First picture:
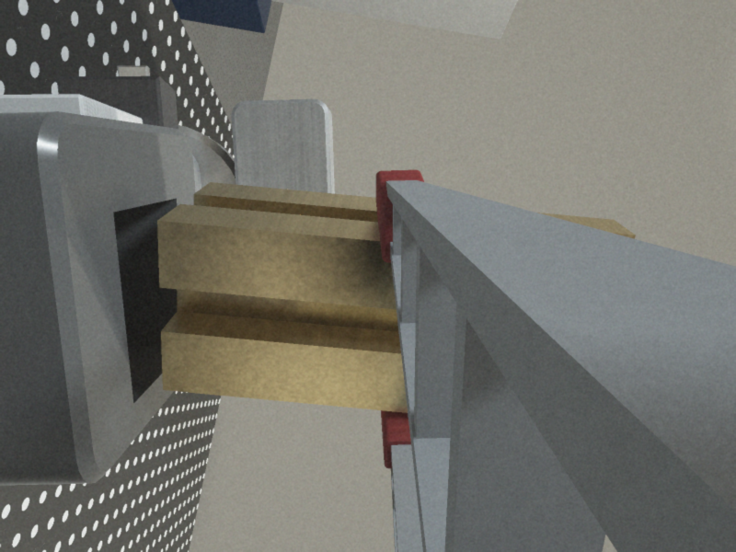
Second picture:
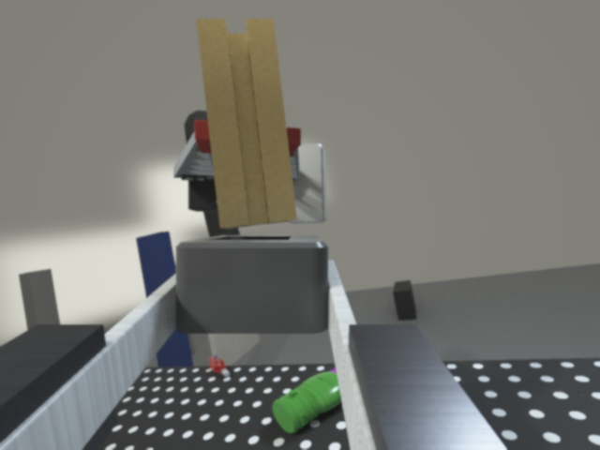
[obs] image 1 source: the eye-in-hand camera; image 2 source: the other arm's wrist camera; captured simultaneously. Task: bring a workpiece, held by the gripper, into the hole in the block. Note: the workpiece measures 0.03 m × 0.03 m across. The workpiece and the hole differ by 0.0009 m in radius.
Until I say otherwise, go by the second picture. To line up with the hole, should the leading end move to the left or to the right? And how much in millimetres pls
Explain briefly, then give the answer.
Leading end at x=258, y=224, hole at x=254, y=237
Gap along the axis ≈ 6.0 mm
Pushed straight in, it lands at x=258, y=237
Its miss has a component of 4.8 px to the right
Scale that way ≈ 2.28 px/mm
Offset = 4.8 / 2.28 = 2.1 mm
Answer: 2.1 mm left

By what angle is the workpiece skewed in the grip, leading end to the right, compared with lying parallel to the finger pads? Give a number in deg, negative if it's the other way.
6

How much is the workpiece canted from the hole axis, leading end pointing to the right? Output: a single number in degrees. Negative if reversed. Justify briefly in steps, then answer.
Leading end at x=258, y=224
50 mm back along its center line: x=245, y=112
If it were straight, that would be at x=258, y=111
The difference has a component of 13.0 px to the left
At about 2.29 px/mm, that's 13.0 / 2.29 = 5.7 mm
Its rear end leans asin(5.7 / 50) = 7° that way, so its leading end points to the right
Answer: 7

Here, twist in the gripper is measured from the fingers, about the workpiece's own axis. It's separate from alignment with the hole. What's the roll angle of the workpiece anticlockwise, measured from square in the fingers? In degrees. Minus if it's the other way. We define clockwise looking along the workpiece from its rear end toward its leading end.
-5

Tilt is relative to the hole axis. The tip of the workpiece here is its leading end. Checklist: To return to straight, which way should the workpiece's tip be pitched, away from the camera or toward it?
The tip should be pitched 2° away from the camera.

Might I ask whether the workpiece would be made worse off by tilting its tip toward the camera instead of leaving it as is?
Yes

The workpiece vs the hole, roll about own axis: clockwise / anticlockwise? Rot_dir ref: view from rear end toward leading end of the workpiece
Anticlockwise
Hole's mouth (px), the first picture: x=157, y=289
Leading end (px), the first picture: x=188, y=277
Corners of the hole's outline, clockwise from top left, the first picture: x=113, y=212, x=176, y=198, x=189, y=345, x=133, y=403
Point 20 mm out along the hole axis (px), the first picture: x=264, y=287
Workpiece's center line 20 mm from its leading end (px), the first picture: x=295, y=287
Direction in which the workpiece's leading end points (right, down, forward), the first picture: [-1.00, -0.09, 0.00]
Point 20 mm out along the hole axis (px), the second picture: x=254, y=192
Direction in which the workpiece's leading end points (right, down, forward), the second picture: [0.12, 0.99, -0.01]
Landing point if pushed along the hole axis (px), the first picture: x=156, y=278
